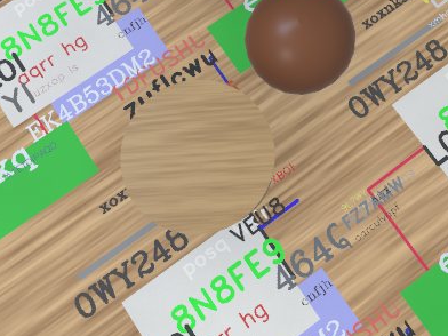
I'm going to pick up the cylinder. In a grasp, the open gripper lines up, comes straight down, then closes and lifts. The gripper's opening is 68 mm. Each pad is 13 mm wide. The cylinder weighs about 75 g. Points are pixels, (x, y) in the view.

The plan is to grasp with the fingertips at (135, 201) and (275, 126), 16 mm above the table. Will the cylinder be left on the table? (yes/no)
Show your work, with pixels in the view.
Way in: clear.
The fingers overlap it by 33 mm from their tips.
Width at the pads: 56 mm
Once gripped, the pads press on it head-on.
Weight: about 75 g
Center of mass: (205, 160), 1 mm horizontally from the middle of where it's gripped
The pads can hold that.
Answer: no
